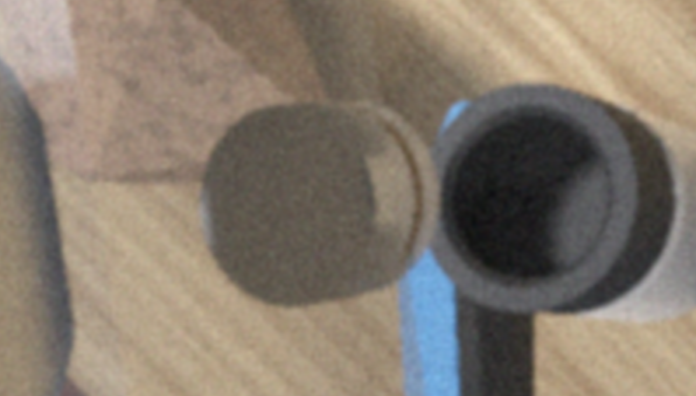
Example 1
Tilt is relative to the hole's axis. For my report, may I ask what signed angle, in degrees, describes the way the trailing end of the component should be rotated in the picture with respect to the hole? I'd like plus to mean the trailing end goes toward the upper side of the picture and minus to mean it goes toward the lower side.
+8°
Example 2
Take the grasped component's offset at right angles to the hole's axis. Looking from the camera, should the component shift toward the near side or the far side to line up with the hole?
Far side
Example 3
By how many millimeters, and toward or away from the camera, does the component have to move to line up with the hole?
1.6 mm away from the camera.
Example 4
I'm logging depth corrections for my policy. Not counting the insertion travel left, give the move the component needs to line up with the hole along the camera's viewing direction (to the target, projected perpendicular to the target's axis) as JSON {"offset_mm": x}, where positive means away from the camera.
{"offset_mm": 1.6}
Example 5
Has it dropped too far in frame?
Yes
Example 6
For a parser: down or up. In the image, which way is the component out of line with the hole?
down
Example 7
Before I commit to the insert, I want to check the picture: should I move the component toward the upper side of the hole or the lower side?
Move it toward the upper side in the picture.
